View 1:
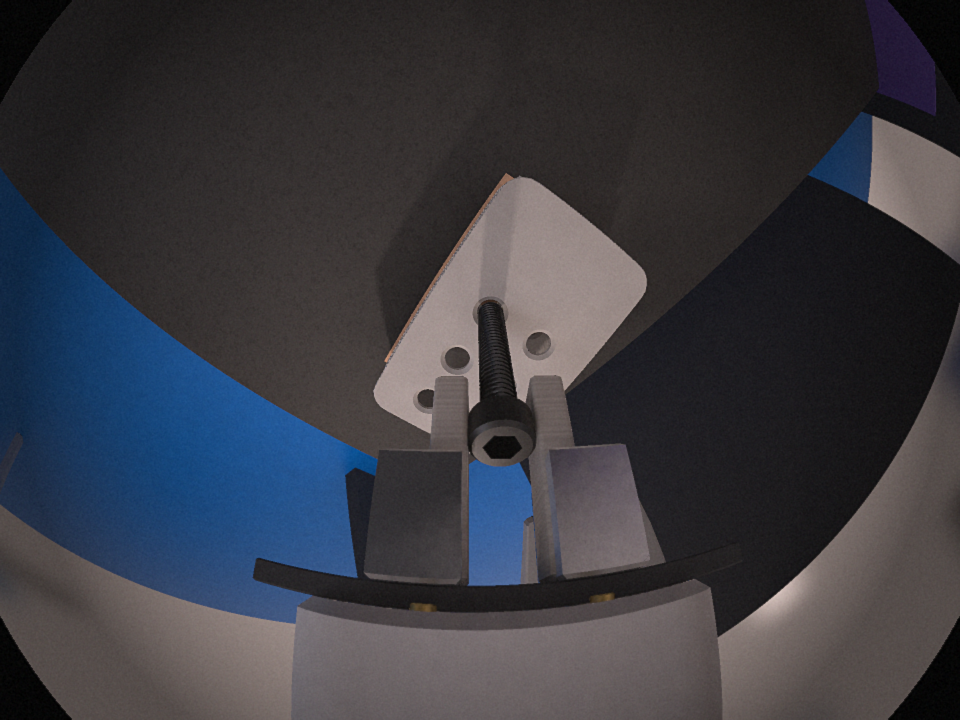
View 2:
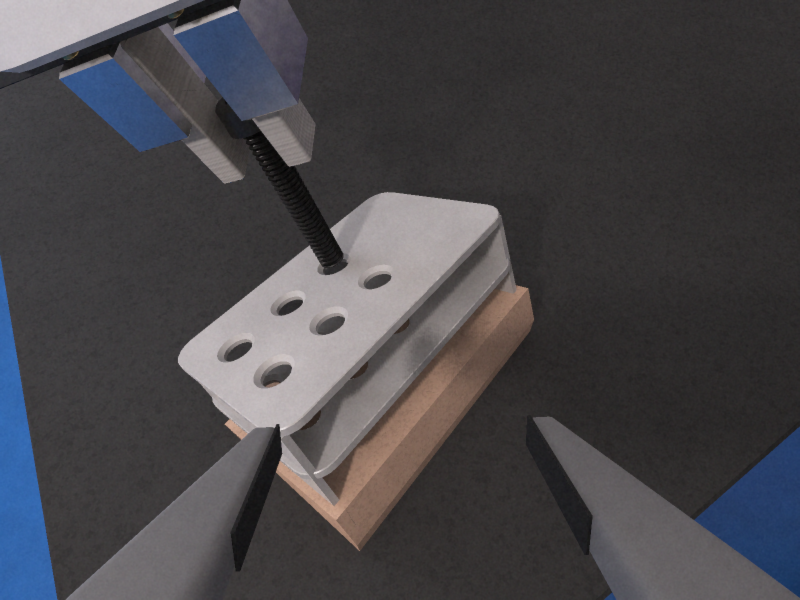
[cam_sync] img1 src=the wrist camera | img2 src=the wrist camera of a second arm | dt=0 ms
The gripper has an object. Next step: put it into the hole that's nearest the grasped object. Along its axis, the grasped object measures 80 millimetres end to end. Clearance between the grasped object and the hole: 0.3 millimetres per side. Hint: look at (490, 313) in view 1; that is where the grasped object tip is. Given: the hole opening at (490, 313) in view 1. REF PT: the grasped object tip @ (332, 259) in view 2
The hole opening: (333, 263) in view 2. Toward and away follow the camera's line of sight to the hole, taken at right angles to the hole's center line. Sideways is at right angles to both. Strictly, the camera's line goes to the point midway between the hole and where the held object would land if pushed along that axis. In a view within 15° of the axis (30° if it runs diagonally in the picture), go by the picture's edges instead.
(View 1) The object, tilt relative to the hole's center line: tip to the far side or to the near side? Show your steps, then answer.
If it were straight, the object would be seen about 18° from end-on
It's seen about 26° from end-on
Its back end leans 26 - 18 = 8° to the far side, so its tip points to the near side
So: near side
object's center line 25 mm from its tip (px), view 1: (493, 340)
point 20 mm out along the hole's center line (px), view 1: (492, 328)
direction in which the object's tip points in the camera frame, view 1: [-0.01, -0.56, 0.83]
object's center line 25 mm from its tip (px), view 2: (308, 218)
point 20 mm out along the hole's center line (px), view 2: (316, 228)
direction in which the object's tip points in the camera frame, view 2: [0.31, 0.65, 0.70]
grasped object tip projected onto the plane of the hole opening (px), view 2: (334, 262)
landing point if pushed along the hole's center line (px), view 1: (490, 311)
